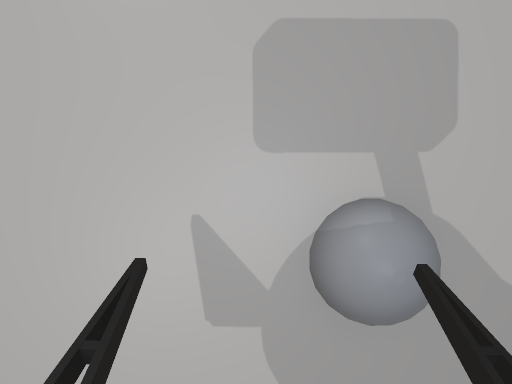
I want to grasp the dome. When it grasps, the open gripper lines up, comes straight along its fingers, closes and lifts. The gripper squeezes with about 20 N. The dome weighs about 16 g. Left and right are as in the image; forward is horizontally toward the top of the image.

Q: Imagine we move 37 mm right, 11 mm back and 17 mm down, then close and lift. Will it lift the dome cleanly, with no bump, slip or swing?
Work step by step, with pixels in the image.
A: Open fingertips: [276, 282] and [496, 286]
Their height above the table: 16 mm
Way in: clear.
The fingers overlap it by 7 mm from their tips.
They meet a corner or a slope.
That's too steep for friction to hold.
Answer: No.
